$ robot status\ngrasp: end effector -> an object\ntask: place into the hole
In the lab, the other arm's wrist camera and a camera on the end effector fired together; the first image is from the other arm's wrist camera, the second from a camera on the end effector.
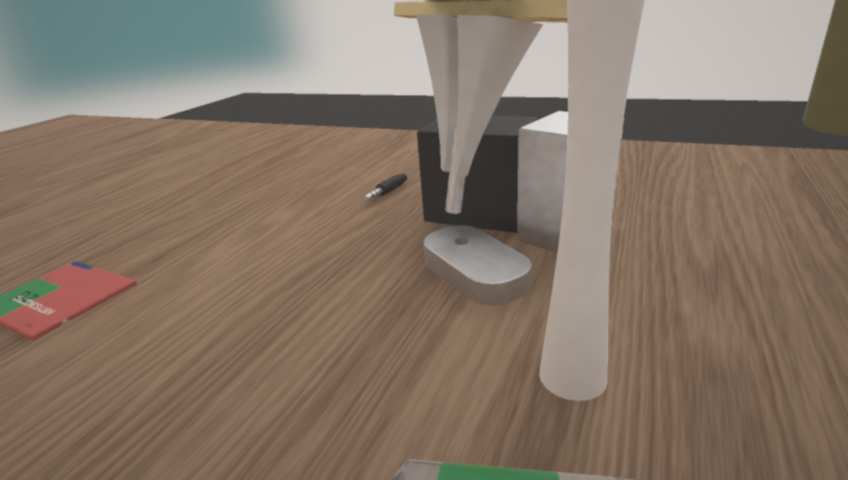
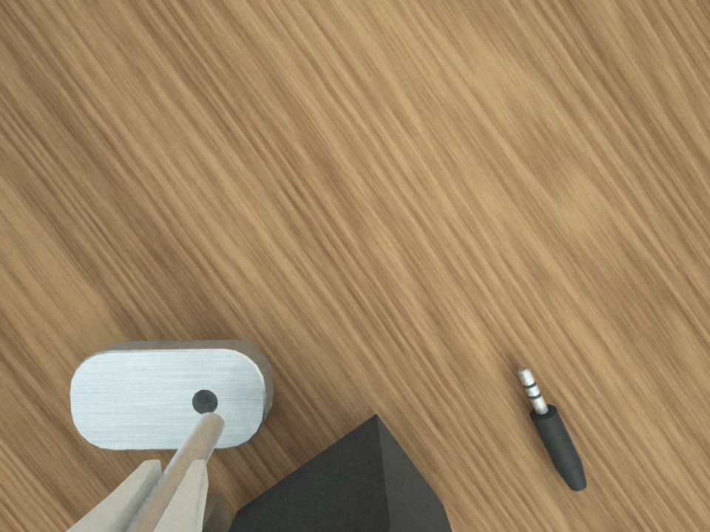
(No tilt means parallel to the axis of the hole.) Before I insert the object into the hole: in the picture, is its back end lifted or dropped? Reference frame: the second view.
Dropped
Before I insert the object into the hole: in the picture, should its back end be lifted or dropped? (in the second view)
Lifted
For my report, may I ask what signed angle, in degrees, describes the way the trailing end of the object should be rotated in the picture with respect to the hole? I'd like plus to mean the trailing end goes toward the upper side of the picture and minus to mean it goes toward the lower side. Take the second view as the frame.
+10.3°
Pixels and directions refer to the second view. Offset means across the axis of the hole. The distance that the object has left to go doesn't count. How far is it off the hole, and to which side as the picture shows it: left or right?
6 mm to the right
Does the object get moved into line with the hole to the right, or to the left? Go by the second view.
left
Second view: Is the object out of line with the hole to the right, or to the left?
right
